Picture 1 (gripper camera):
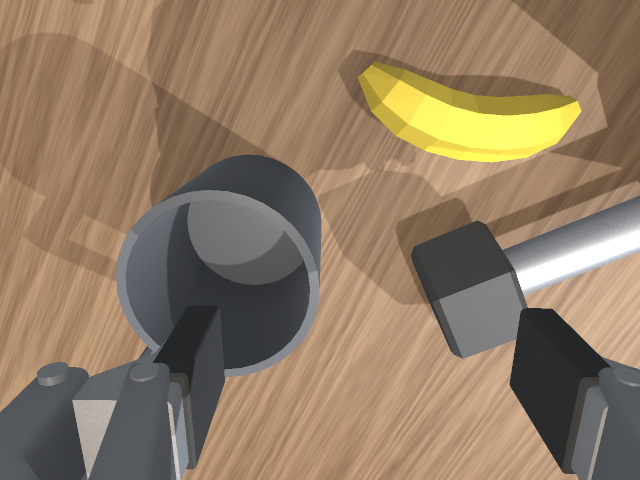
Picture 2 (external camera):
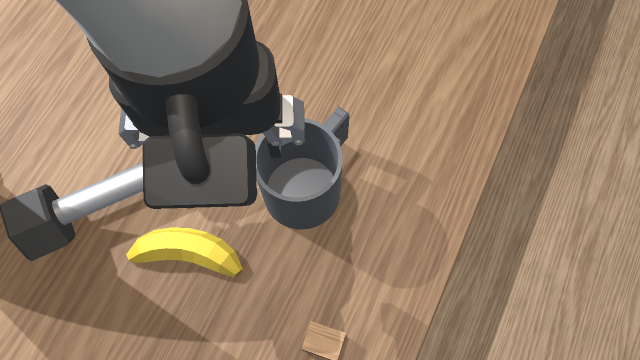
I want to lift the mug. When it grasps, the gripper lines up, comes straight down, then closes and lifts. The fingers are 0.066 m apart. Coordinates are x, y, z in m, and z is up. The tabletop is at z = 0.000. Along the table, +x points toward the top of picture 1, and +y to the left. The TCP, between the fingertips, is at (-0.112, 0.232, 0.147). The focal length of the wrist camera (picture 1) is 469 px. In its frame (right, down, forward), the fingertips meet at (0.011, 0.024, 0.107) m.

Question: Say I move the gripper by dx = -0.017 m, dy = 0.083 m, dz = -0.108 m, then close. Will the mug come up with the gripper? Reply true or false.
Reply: true

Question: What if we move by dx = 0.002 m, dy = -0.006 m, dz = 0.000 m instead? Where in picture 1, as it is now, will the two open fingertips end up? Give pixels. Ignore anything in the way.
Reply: (250, 337) and (544, 339)

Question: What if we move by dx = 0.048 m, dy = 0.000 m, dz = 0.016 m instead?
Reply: (184, 137) and (589, 138)

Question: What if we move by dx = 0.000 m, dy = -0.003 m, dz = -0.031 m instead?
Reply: (255, 289) and (483, 291)
